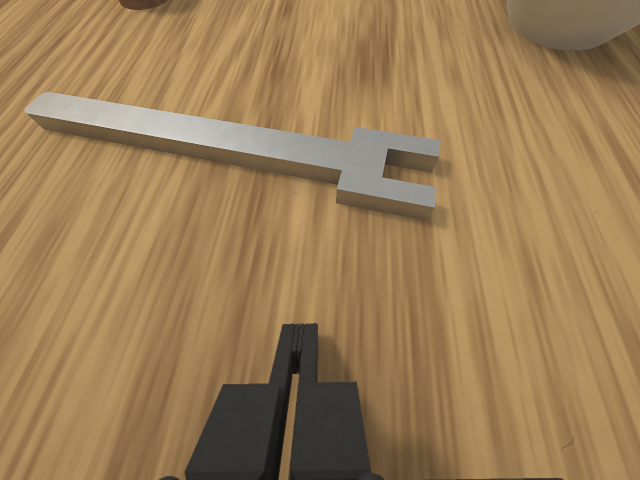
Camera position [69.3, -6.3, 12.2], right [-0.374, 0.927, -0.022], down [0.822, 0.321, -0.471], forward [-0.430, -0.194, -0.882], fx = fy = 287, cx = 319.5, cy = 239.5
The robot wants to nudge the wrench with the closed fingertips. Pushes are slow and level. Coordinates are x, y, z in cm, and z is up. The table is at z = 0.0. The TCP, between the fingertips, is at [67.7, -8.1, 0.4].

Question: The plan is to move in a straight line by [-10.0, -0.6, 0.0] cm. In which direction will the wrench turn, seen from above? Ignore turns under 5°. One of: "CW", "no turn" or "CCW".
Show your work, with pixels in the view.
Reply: The push goes from [300, 334] to [363, 154].
In the view, it goes mostly up.
The center of mass is at [235, 144].
The push's line passes right of the center of mass.
Pushing up, right of the center of mass, turns it counterclockwise.
Answer: CCW
